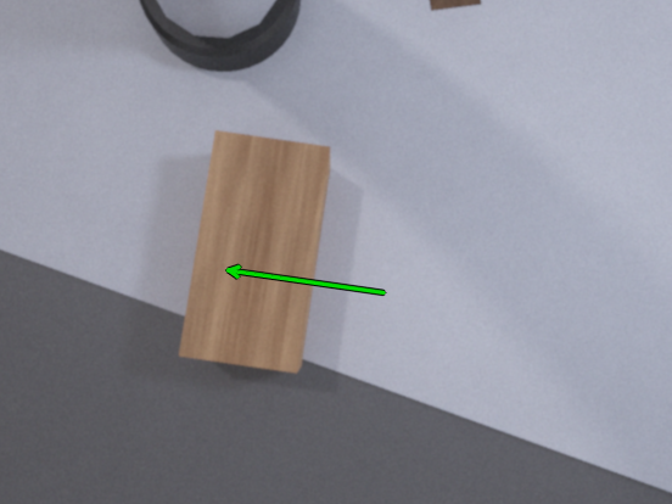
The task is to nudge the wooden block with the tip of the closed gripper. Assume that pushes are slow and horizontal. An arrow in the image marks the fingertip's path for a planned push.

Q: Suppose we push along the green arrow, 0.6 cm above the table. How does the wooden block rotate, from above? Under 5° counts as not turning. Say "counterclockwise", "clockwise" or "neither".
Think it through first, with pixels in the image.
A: The push goes from [383, 292] to [228, 270].
In the image, it goes mostly left.
The center of mass is at [260, 254]. Projected to the push's height, it's at [263, 257].
The push's line passes below the center of mass.
Pushing left, below the center of mass, turns it clockwise.
Answer: clockwise
